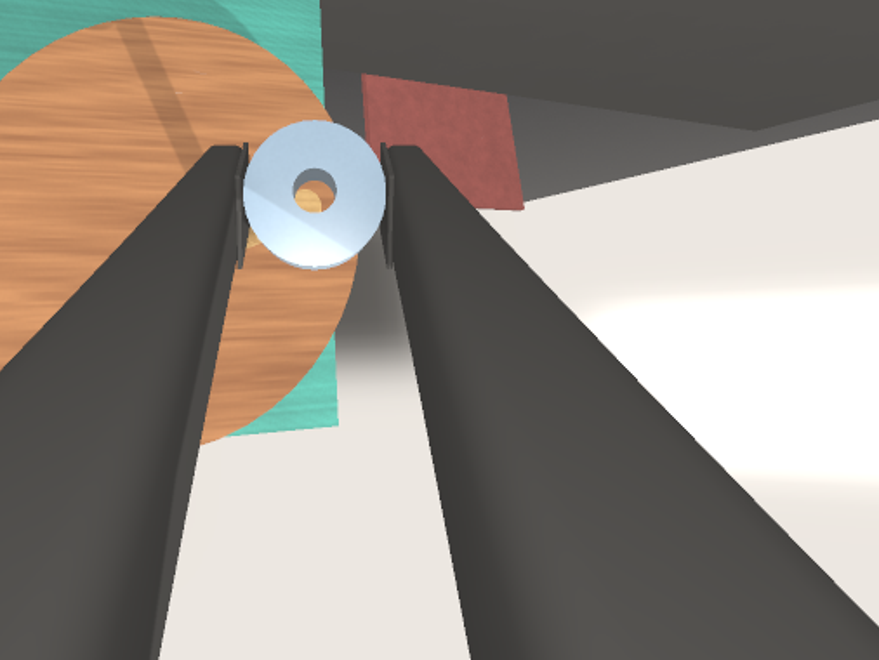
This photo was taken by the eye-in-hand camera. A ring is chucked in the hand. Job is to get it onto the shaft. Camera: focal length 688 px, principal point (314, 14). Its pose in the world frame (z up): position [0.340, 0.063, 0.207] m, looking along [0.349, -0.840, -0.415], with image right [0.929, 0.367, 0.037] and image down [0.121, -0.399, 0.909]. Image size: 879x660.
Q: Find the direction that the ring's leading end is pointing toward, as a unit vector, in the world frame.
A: [0.37, -0.93, -0.03]

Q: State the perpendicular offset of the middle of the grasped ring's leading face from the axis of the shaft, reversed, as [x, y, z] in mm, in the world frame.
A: [-0.1, 0.0, 0.3]

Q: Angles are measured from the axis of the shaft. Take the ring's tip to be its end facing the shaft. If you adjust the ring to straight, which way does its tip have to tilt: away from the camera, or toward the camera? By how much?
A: Toward the camera, 21 degrees

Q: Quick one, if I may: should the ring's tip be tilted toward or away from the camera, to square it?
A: Toward

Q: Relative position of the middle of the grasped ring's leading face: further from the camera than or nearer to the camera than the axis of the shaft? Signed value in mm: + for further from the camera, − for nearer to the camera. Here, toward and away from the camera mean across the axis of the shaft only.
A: 0.2

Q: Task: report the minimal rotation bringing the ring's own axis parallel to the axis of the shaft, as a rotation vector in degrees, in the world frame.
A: [-2, 0, -22]

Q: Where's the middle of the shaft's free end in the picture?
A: (305, 206)

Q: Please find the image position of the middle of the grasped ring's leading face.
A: (314, 200)

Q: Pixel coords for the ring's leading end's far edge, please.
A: (371, 171)

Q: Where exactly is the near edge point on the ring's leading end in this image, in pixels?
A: (255, 231)

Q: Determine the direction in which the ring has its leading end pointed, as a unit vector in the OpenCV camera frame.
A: [0.00, 0.39, 0.92]

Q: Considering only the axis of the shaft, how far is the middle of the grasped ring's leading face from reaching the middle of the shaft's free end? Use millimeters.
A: 4.6 mm

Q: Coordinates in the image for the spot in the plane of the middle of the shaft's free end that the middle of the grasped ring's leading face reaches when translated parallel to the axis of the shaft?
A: (306, 204)
